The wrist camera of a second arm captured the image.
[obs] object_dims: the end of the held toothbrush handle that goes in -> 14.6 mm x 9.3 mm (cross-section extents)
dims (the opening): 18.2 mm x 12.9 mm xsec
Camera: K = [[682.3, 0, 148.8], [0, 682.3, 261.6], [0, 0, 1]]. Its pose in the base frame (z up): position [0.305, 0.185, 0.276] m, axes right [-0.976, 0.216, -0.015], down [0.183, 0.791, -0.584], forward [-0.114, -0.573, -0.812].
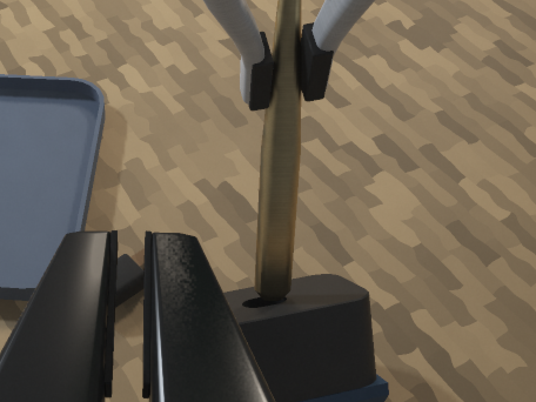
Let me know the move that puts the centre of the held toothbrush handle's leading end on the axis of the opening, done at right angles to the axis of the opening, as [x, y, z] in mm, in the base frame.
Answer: [3.3, -0.2, -0.2]

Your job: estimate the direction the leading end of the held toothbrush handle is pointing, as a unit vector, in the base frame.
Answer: [0.10, 0.49, -0.87]

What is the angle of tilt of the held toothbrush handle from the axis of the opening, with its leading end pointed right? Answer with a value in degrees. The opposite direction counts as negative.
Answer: -9.0

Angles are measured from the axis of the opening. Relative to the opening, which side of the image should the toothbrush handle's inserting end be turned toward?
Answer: Right

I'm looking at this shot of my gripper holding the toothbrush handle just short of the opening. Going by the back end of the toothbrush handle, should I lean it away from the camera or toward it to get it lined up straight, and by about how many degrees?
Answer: Away from the camera, 10.2°

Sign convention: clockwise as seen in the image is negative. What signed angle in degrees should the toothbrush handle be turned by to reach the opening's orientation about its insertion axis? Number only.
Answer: 11.0

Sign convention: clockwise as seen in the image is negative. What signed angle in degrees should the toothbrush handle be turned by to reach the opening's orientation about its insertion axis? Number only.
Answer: 11.0

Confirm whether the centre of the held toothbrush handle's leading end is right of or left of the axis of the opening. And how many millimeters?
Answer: 3.2 mm right
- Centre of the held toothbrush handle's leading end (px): [271, 297]
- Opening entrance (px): [264, 301]
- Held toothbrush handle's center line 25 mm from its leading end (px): [275, 240]
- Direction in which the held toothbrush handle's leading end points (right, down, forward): [0.02, 0.91, 0.41]
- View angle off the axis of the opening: 72.5°
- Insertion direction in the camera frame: [0.15, 0.96, 0.22]
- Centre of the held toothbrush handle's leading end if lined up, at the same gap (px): [263, 298]
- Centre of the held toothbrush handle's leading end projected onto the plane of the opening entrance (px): [272, 300]
